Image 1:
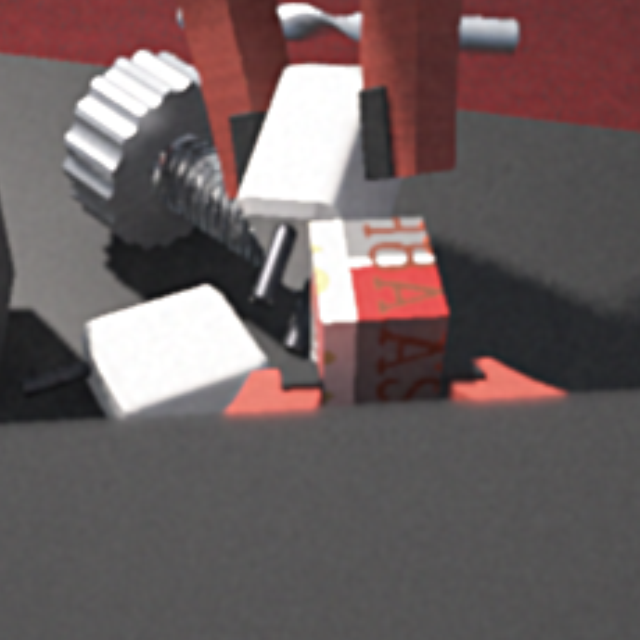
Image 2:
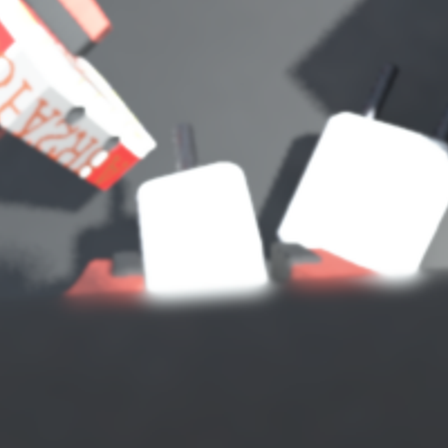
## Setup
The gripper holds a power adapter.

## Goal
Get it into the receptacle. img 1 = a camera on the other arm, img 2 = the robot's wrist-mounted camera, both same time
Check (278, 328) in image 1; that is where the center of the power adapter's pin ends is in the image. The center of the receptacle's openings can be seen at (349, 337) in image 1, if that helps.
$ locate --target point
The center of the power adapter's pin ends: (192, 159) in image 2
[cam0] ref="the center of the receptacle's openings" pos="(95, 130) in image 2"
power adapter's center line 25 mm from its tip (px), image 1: (314, 220)
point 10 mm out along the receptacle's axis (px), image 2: (119, 162)
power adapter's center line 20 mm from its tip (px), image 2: (202, 227)
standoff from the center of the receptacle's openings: 16.2 mm
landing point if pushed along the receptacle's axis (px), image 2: (152, 109)
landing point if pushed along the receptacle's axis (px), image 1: (281, 385)

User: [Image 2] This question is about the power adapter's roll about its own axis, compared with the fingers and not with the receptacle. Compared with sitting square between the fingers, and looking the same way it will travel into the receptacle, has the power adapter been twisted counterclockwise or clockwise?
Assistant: counterclockwise

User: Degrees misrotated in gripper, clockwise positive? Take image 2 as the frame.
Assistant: -15.0°

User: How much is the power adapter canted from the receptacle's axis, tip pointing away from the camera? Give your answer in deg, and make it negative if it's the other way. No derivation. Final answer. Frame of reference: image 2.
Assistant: 24.0

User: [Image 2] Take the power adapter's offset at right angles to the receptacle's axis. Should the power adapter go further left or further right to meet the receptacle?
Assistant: left

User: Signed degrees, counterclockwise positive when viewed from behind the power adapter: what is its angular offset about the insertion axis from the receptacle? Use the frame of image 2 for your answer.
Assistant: -13.5

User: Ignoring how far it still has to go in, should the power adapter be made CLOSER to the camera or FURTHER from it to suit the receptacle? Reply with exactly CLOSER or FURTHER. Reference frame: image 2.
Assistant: CLOSER

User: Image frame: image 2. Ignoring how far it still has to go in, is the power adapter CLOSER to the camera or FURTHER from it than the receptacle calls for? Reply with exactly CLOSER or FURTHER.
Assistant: FURTHER

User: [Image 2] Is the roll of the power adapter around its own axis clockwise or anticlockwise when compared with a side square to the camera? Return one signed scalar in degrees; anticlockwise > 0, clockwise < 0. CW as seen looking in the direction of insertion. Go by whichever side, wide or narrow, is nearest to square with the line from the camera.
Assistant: 7.1

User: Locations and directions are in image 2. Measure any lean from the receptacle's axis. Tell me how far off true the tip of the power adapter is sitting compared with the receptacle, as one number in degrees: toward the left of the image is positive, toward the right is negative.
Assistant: -22.3°

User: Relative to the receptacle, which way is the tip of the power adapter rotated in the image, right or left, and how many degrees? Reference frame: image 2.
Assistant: Right, 22.3 degrees
